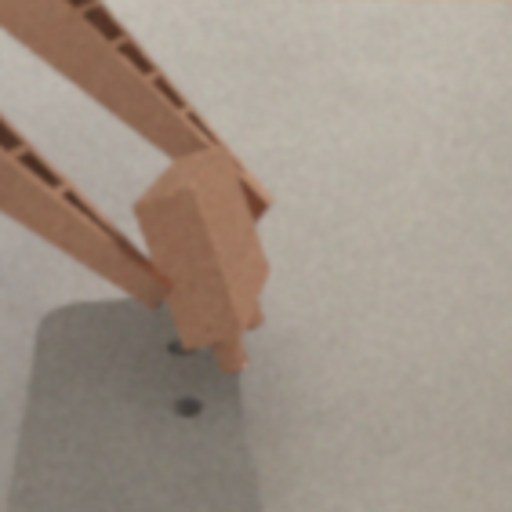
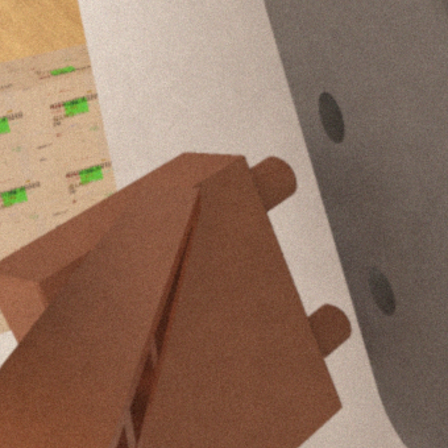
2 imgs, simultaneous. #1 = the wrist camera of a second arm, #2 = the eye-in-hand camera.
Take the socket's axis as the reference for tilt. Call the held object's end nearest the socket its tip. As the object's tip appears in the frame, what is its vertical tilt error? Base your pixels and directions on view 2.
Tip tilted up

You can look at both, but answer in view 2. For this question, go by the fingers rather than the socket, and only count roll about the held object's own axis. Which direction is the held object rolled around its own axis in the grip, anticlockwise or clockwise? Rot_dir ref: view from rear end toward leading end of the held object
Anticlockwise

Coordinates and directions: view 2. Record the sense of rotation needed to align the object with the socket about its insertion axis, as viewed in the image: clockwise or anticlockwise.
anticlockwise

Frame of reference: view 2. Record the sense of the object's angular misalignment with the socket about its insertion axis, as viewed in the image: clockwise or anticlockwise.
clockwise

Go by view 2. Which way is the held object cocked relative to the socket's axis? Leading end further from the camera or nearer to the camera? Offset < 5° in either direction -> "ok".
Further

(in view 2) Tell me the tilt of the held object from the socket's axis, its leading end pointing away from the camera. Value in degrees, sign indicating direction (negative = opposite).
+13
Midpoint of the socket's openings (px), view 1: (185,375)
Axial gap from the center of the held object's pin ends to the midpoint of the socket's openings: 3 mm
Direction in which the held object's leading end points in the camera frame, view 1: [0.34, 0.91, 0.26]
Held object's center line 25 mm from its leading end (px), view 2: (177,348)
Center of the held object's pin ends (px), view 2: (311,249)
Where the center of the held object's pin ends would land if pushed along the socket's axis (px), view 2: (328,242)
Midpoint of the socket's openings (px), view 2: (356,205)

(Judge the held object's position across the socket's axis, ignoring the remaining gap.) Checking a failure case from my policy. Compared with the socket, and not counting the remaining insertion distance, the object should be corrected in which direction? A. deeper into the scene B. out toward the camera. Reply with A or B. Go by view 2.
B

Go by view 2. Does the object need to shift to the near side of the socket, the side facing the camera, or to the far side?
near
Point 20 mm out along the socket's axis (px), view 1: (177,292)
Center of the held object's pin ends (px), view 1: (244,346)
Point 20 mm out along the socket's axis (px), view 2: (215,254)

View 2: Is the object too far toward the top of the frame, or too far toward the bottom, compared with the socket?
Too far toward the bottom

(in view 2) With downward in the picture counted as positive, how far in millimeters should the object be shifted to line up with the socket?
-4 mm
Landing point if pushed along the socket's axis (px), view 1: (245,357)
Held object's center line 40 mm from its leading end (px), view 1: (182,171)

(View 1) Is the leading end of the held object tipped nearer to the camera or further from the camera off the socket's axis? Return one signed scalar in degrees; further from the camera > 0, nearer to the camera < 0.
-12

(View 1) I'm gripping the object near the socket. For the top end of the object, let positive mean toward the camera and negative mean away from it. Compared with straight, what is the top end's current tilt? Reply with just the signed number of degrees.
-12
